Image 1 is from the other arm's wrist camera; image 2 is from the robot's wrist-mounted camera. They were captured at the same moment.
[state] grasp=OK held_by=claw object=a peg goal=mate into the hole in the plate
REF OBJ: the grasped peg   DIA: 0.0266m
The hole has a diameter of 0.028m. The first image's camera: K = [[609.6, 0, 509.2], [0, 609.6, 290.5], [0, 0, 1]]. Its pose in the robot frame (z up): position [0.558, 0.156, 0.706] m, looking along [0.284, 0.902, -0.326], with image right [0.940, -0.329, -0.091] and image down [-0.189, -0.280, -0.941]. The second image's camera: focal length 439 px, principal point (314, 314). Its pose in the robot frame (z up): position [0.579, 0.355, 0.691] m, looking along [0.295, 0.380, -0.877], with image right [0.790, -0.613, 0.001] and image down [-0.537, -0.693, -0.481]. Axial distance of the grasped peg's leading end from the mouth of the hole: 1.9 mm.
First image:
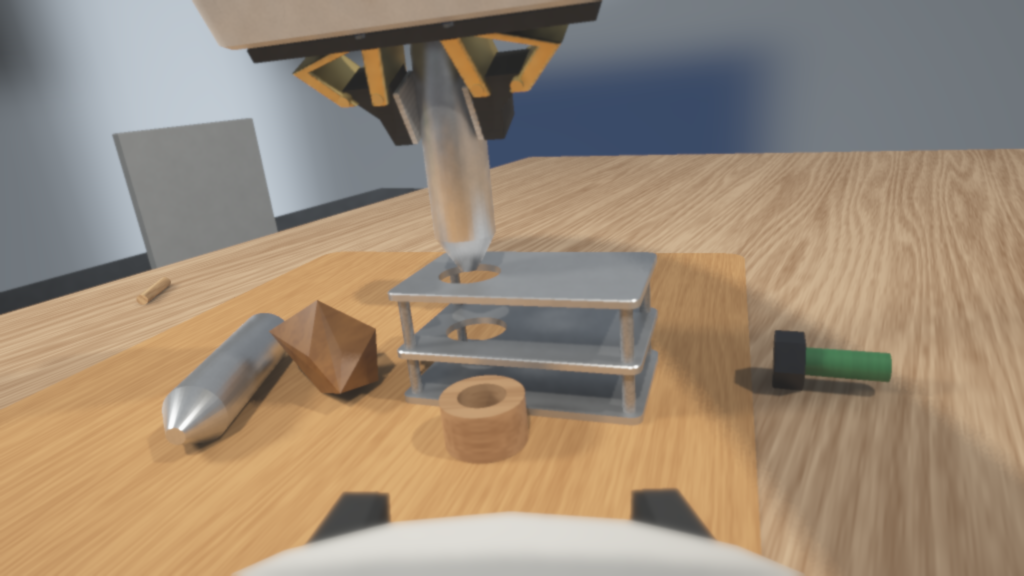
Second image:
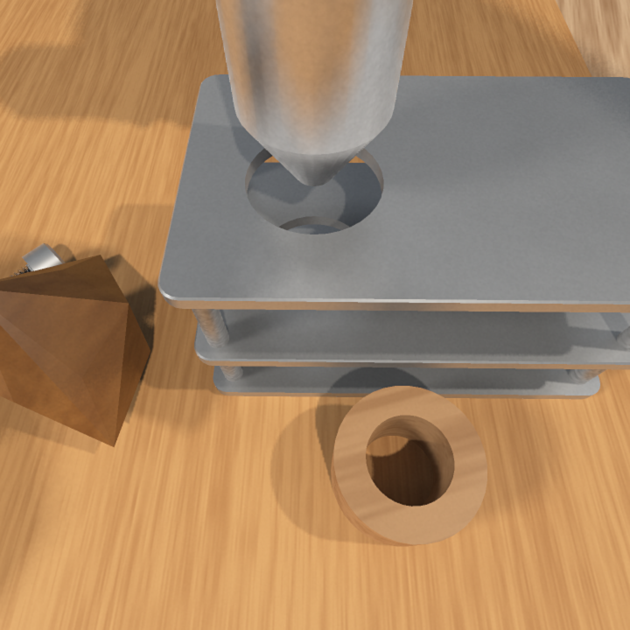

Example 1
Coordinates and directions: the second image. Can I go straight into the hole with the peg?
Yes. It's lined up and straight, so guide it straight in.
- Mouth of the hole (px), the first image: (469, 273)
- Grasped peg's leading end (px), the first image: (469, 269)
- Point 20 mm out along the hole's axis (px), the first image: (464, 229)
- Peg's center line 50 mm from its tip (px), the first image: (456, 154)
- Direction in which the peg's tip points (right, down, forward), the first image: [0.09, 0.94, 0.33]
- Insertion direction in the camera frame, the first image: [0.09, 0.94, 0.33]
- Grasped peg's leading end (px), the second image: (314, 172)
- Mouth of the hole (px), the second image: (314, 179)
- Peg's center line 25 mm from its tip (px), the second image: (314, 42)
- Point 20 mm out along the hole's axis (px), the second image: (314, 86)
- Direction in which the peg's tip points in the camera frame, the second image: [0.00, 0.48, 0.88]
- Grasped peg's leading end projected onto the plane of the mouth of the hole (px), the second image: (314, 179)
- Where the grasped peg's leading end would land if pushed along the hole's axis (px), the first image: (469, 273)
